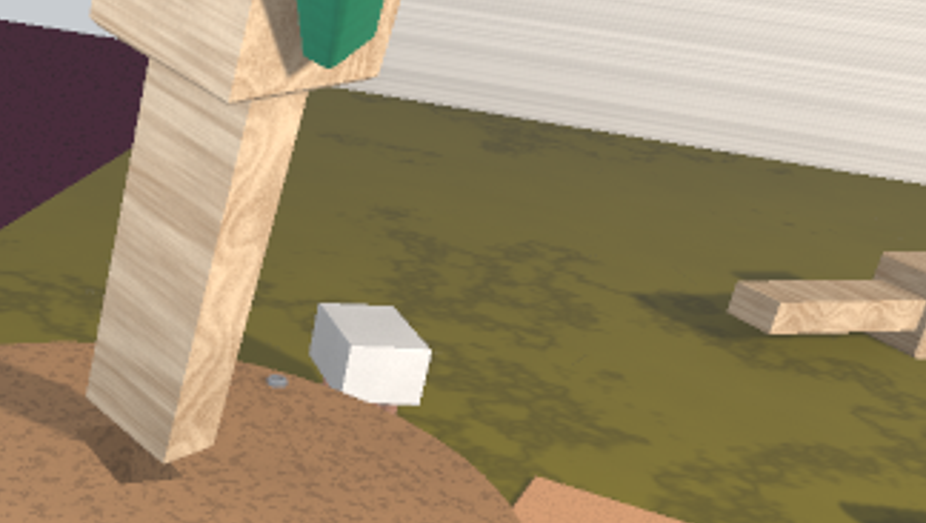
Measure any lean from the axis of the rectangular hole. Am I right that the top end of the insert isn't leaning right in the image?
No
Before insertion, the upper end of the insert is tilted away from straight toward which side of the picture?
Right
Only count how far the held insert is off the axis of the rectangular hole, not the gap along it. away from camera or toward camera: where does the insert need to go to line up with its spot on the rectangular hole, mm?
toward camera, 4.9 mm
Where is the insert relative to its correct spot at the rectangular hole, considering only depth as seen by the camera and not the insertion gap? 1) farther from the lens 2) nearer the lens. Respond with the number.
1
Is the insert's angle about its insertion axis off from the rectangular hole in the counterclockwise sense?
Yes.
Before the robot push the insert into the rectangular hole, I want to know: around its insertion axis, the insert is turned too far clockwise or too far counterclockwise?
Too far counterclockwise
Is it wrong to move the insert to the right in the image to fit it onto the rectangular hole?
Yes
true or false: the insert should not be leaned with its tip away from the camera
true
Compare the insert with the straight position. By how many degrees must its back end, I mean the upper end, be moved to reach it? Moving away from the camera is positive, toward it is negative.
+10°
